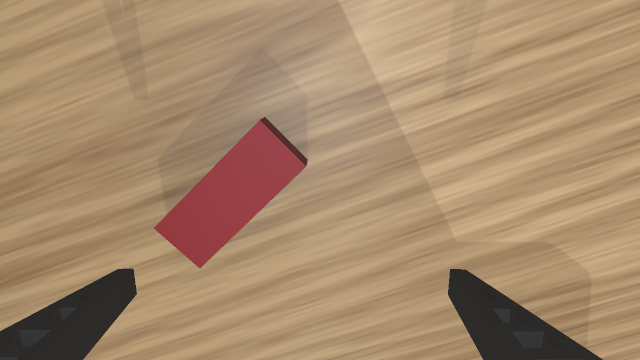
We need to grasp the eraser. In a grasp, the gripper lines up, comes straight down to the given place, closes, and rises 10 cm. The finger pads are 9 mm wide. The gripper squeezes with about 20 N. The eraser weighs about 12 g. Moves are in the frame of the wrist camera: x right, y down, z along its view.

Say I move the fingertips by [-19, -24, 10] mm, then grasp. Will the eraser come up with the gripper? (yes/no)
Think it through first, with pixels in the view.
Open fingertips: [93, 203] and [382, 203]
Their height above the table: 15 mm
Way in: clear.
Between the pads: nothing. They close 3 mm short of it.
Answer: no
